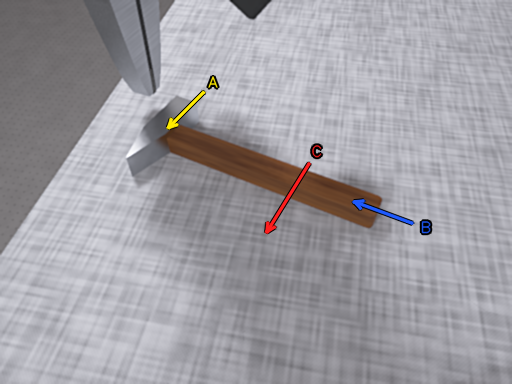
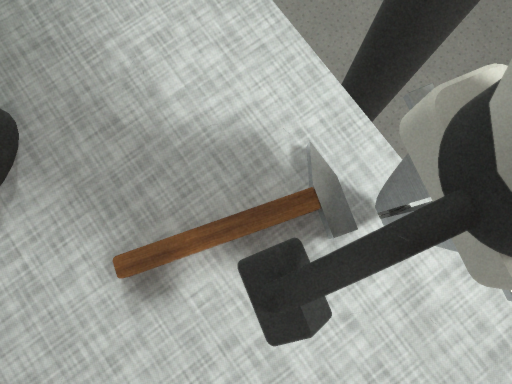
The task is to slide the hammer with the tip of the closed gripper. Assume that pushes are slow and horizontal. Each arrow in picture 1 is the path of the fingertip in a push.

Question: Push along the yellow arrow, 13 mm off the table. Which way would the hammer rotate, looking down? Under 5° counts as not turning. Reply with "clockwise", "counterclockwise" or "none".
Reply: counterclockwise
